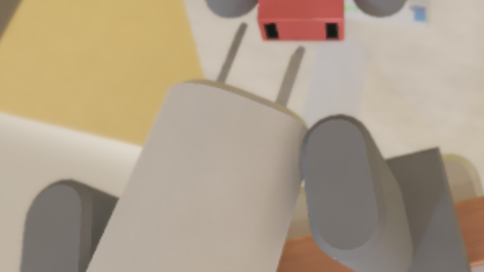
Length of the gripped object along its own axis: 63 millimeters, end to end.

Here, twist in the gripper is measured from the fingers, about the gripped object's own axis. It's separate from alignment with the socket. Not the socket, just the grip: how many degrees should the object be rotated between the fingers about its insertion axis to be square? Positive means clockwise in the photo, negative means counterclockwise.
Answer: -33.2°
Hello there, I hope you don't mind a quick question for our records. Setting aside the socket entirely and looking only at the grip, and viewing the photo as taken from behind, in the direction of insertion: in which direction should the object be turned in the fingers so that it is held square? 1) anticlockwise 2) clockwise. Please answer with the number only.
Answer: 1
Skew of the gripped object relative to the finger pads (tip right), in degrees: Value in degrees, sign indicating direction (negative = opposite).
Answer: 24.0
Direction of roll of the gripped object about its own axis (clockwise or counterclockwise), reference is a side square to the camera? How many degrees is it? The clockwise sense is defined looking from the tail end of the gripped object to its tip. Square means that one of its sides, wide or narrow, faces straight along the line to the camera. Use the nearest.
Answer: clockwise, 6.2°
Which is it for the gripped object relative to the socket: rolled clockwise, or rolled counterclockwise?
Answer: clockwise
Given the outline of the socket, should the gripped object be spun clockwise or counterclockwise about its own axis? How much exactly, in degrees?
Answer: counterclockwise, 21.5°
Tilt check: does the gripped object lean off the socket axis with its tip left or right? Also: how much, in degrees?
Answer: right, 14.8°
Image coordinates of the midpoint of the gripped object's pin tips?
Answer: (270, 39)
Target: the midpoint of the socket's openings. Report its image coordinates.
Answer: (301, 31)
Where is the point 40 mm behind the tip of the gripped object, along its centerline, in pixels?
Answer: (196, 239)
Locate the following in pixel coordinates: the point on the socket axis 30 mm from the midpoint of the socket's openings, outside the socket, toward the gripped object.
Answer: (295, 177)
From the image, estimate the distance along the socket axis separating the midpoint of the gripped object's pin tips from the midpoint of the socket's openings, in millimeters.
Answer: 2.0 mm
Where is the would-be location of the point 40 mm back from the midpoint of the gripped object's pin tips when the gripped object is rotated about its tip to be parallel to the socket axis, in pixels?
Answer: (255, 248)
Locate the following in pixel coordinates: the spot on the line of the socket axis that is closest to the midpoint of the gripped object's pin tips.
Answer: (301, 40)
